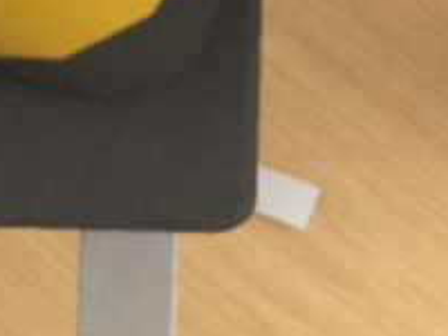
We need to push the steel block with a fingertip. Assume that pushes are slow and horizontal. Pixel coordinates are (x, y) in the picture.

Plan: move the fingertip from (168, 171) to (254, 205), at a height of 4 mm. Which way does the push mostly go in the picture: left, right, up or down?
right

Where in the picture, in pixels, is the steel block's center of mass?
(275, 195)

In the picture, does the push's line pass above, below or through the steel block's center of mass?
Below it

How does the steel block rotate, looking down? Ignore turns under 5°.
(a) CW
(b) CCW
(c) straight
b
